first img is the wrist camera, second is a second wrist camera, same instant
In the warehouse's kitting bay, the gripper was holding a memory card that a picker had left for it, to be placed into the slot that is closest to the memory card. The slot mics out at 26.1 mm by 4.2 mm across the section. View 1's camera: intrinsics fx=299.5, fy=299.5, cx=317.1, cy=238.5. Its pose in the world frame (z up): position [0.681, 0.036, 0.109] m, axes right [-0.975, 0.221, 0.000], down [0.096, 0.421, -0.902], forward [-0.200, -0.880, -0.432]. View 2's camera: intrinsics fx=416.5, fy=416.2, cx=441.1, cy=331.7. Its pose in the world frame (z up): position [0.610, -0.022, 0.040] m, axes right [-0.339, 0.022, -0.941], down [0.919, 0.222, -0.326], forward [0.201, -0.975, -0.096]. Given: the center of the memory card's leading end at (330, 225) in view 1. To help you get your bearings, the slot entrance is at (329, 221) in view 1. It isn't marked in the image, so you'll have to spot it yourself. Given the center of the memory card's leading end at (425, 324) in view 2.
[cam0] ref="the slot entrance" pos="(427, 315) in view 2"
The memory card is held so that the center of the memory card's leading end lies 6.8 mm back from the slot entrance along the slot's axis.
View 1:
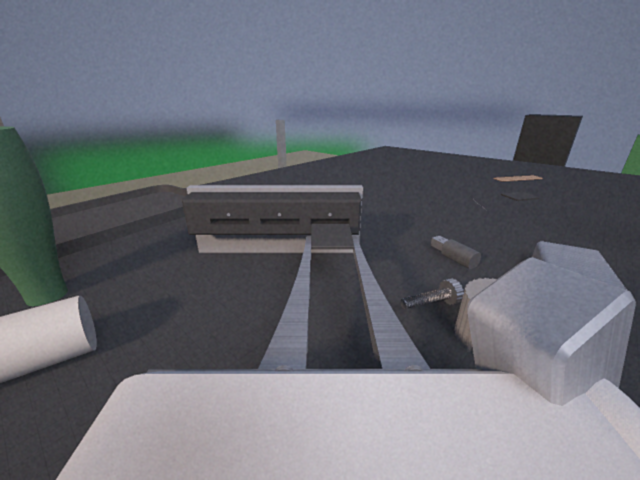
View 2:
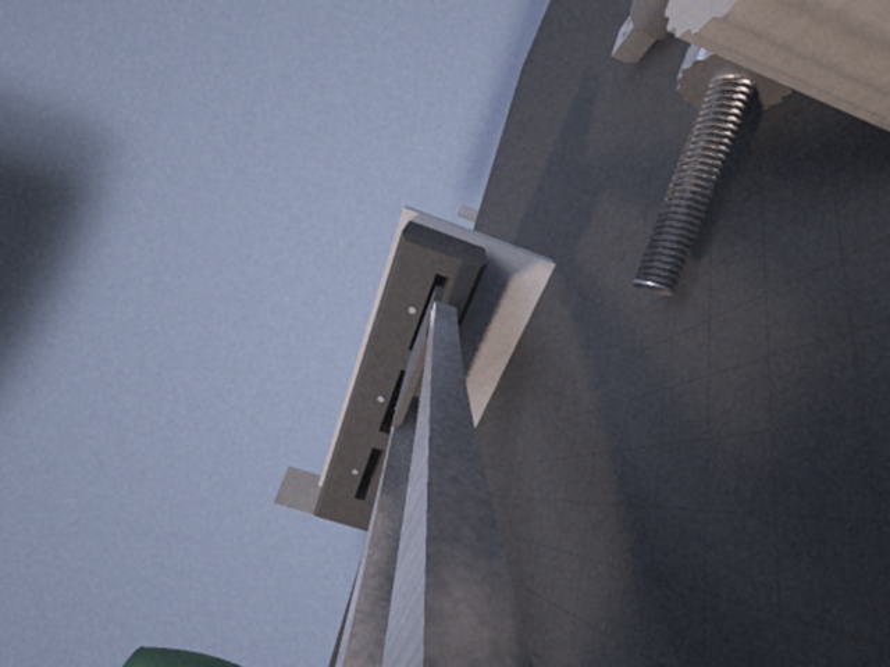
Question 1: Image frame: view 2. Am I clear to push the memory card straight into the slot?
Yes. It's lined up and straight, so guide it straight in.
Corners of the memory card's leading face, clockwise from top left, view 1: (311, 223), (348, 223), (348, 226), (311, 226)
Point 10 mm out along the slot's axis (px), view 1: (330, 227)
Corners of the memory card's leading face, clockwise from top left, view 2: (436, 285), (443, 287), (416, 360), (409, 358)
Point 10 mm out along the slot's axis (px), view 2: (424, 329)
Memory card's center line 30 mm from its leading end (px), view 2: (413, 380)
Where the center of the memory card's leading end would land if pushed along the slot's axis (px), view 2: (427, 315)
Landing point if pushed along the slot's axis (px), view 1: (329, 221)
